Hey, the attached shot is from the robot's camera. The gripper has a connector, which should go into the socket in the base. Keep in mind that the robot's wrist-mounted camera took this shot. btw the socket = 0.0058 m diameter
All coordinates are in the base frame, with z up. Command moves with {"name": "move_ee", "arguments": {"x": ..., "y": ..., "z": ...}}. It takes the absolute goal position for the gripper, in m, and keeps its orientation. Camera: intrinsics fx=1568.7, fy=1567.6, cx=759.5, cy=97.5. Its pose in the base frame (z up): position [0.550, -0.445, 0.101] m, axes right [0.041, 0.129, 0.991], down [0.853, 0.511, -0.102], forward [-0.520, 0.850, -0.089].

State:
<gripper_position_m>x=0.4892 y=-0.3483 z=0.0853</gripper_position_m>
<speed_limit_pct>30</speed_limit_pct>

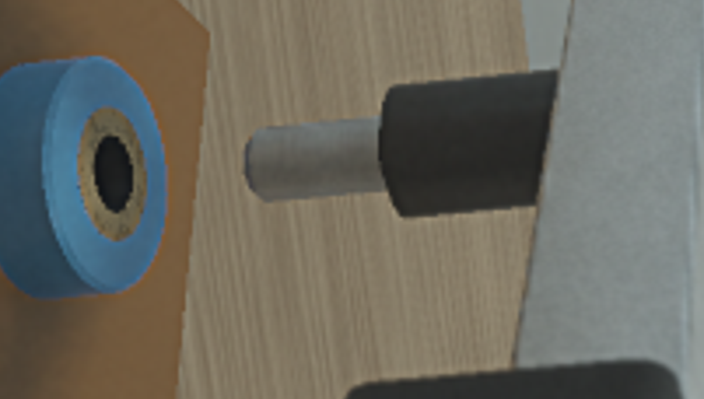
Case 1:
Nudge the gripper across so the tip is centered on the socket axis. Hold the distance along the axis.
{"name": "move_ee", "arguments": {"x": 0.4890, "y": -0.3489, "z": 0.0853}}

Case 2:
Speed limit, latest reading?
30%
